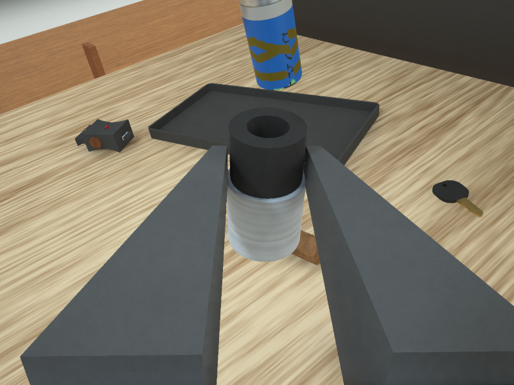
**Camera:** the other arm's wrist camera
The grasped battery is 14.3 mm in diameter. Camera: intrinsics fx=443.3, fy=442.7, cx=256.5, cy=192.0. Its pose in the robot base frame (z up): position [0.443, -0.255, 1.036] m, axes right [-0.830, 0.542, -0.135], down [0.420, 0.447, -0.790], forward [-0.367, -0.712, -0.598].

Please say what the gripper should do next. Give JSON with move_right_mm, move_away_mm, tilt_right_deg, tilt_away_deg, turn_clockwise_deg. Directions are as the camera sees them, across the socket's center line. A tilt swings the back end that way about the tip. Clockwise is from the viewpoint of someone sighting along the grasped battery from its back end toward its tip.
{"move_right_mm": -3.0, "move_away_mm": 2.6, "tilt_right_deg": 12, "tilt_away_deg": 6, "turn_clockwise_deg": 0}
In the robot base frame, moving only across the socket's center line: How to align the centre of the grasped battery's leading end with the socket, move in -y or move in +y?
-y
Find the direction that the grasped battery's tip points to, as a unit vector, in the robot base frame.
[-0.12, -0.07, -0.99]
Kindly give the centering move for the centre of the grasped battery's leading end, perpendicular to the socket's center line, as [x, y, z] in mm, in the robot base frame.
[0.8, -3.8, 0.5]
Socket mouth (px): (268, 126)
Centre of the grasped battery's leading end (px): (279, 78)
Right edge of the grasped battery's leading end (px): (302, 74)
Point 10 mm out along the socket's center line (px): (269, 99)
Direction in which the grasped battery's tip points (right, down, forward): [0.20, 0.70, 0.69]
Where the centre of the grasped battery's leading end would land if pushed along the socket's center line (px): (276, 130)
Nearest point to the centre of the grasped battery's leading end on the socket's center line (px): (270, 74)
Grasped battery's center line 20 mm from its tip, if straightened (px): (282, 11)
